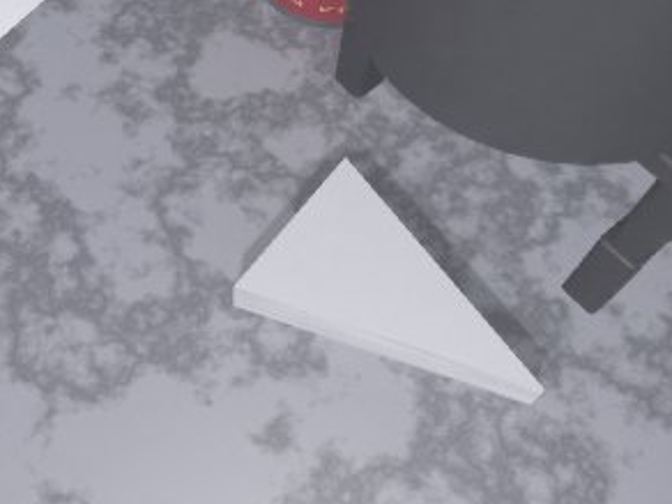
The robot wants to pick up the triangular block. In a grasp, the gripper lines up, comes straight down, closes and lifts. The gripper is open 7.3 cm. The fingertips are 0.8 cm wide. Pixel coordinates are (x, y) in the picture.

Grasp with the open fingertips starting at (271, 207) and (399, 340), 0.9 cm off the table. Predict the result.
A finger hits the triangular block on the way in.
